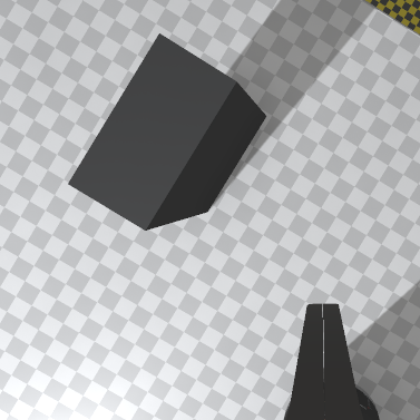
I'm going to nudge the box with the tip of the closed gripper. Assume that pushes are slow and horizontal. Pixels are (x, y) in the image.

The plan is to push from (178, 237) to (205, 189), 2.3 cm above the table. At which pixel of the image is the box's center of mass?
(189, 142)

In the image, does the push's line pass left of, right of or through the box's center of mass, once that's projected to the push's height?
Right of it

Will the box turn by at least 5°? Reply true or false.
true
